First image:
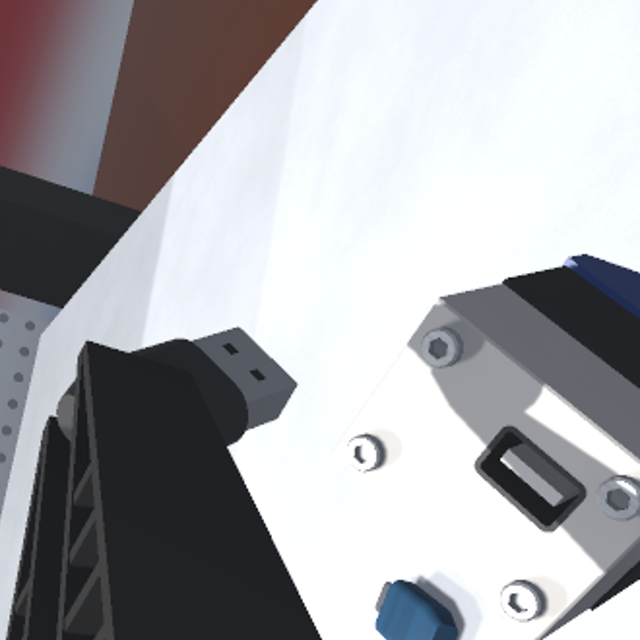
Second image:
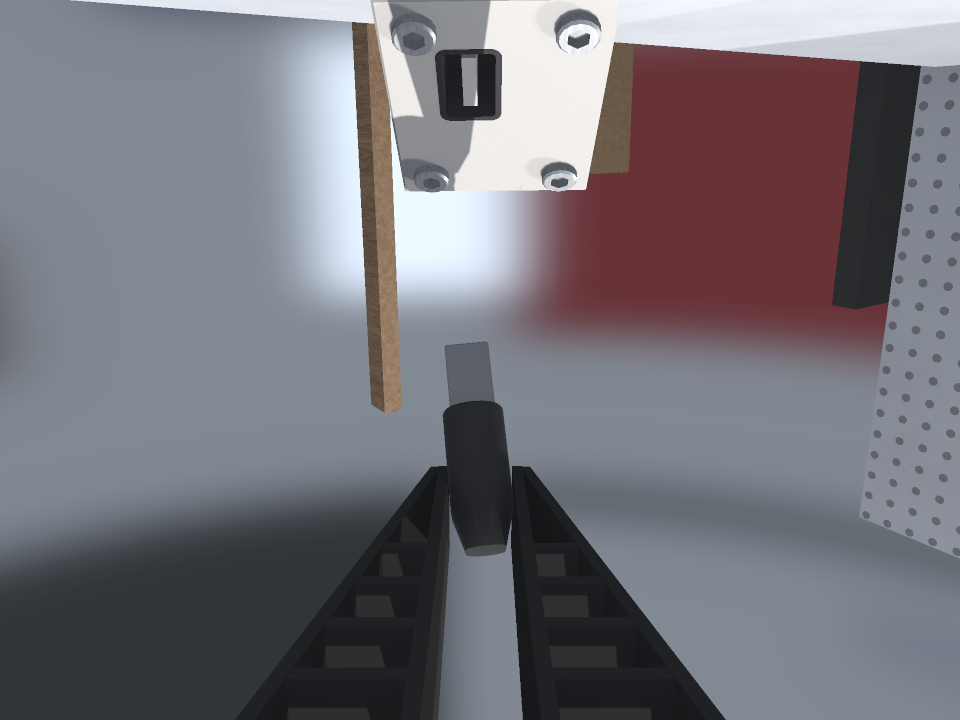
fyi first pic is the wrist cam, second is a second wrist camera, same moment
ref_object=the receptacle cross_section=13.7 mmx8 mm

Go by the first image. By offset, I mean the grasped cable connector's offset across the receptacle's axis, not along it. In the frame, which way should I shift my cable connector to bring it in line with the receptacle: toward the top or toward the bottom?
bottom
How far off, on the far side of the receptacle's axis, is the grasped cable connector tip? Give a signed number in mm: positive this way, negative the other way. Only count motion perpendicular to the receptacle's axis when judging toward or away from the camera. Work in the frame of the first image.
15.1
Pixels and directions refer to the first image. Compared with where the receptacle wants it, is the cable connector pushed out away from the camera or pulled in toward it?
Pushed out
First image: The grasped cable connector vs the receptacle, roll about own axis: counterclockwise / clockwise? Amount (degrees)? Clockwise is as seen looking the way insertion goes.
0.9 deg clockwise
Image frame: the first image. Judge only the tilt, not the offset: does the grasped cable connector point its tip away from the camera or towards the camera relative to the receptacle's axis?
towards
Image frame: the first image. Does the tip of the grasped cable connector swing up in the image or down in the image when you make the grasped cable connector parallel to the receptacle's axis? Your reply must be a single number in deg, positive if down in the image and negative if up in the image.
2.7
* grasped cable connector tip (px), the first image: [258, 372]
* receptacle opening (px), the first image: [528, 478]
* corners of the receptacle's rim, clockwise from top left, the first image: [509, 429], [582, 491], [548, 528], [478, 466]
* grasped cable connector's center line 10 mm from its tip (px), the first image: [210, 388]
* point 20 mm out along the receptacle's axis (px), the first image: [460, 510]
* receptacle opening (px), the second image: [469, 86]
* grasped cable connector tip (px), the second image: [466, 357]
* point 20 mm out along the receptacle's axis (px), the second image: [468, 195]
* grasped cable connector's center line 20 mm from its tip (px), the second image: [477, 467]
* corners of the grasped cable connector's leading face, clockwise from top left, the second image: [444, 344], [488, 340], [487, 369], [447, 372]
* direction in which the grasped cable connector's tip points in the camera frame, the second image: [-0.10, -0.92, 0.38]
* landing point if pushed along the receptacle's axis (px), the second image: [467, 203]
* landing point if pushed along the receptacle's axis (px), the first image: [381, 341]
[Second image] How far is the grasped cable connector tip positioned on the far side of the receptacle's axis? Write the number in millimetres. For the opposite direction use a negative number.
31.7
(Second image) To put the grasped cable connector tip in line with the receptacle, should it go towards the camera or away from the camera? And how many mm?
31.7 mm towards
